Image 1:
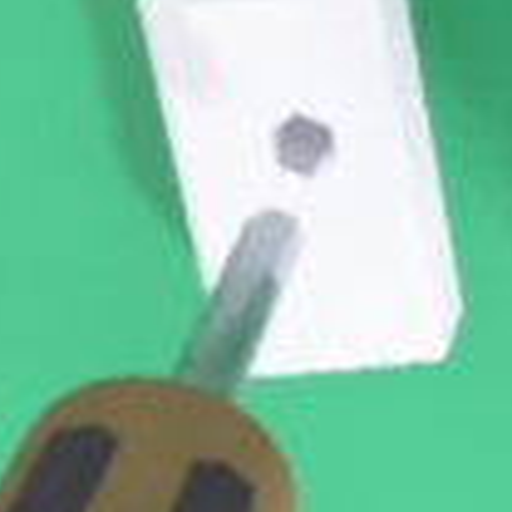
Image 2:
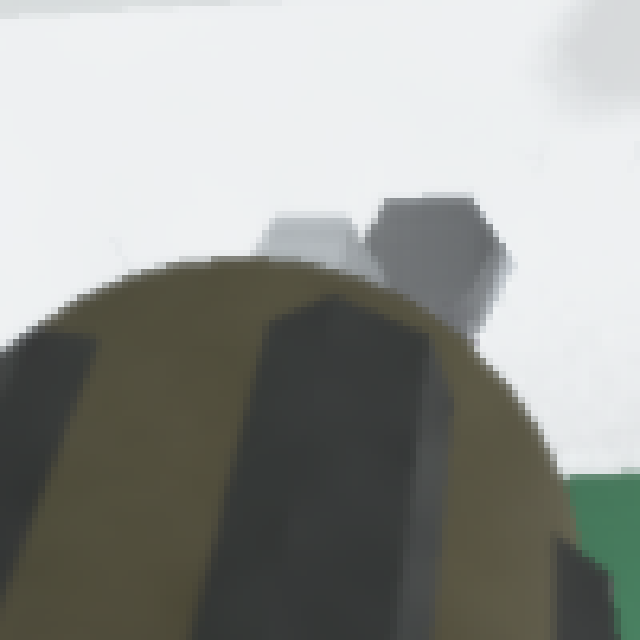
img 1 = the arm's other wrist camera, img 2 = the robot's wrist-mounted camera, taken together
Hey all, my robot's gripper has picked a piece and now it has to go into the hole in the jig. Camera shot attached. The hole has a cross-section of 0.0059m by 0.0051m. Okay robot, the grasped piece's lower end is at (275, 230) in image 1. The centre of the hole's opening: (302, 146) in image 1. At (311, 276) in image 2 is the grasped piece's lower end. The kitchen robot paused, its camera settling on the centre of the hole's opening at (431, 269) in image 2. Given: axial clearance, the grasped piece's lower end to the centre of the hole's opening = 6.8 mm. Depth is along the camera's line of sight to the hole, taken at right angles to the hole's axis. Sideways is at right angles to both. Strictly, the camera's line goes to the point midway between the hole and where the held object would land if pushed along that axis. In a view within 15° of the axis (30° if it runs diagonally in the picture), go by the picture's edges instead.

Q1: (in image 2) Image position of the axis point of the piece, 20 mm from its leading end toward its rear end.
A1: (278, 428)
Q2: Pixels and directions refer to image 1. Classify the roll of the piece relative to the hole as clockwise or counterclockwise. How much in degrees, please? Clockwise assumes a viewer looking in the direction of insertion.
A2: 4° clockwise
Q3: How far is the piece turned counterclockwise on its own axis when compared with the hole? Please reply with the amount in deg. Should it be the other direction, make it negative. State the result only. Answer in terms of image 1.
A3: -4
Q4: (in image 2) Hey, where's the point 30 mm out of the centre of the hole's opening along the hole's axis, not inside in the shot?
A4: (507, 497)
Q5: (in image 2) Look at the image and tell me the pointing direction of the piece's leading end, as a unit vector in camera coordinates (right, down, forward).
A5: [0.10, -0.19, 0.98]
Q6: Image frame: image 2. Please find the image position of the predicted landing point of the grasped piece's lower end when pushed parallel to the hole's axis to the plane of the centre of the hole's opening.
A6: (302, 233)
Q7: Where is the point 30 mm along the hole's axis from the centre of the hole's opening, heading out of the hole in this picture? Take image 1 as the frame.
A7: (207, 296)
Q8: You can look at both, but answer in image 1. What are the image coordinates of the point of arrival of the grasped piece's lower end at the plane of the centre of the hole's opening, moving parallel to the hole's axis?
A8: (294, 199)
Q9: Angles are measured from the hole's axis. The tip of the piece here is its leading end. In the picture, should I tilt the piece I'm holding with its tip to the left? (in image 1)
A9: No
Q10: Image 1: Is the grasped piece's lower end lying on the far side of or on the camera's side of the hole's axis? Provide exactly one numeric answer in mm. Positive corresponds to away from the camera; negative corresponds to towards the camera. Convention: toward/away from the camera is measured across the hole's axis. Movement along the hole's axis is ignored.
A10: 4.4
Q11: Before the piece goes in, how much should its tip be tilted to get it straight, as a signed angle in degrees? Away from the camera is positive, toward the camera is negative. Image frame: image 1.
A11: +4°
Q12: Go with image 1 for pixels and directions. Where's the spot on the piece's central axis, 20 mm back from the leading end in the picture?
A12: (216, 362)
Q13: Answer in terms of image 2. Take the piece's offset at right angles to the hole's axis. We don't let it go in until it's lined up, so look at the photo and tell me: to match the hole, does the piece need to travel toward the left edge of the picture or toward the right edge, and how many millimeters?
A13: Toward the right edge, 4.5 mm
